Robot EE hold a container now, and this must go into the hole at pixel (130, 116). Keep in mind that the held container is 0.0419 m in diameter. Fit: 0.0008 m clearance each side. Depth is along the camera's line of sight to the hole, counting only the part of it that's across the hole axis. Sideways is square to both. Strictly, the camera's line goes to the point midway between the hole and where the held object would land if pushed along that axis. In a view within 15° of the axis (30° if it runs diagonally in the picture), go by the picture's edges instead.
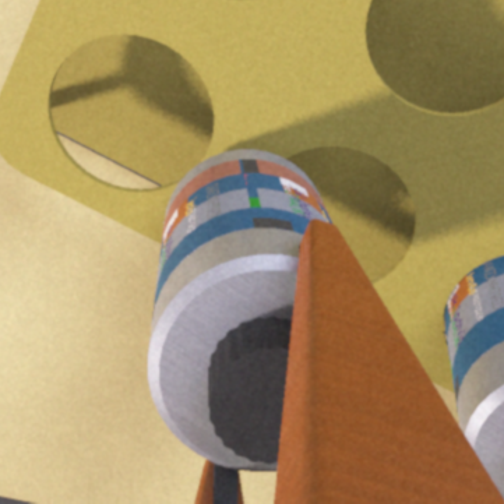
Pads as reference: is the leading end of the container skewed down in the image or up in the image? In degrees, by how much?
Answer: down, 7 degrees

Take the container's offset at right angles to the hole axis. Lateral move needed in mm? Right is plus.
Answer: -38.2 mm

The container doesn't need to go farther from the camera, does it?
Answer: No, it doesn't.

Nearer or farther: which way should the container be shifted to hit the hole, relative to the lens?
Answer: Nearer

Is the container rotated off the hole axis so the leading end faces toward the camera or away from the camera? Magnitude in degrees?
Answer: away, 13 degrees

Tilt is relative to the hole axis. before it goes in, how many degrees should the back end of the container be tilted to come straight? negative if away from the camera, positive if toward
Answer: -13°

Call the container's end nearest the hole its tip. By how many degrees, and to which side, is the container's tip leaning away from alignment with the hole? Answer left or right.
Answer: 5 degrees, left

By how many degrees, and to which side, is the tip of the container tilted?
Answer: 5° to the left

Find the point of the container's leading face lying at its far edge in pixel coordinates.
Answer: (218, 289)

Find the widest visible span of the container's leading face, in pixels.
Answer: 145 px

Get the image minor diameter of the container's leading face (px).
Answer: 137 px

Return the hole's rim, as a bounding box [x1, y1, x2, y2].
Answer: [48, 35, 213, 191]

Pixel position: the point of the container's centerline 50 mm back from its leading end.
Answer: (256, 300)

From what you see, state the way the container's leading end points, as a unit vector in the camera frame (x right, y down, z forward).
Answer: [-0.07, -0.25, 0.97]

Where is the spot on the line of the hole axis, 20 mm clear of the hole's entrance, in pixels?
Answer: (111, 146)

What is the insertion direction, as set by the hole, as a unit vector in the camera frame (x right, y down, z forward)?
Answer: [0.10, -0.41, 0.91]

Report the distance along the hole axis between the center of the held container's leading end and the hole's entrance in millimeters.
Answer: 5.6 mm

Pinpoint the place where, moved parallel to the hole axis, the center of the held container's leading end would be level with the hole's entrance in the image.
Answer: (247, 216)
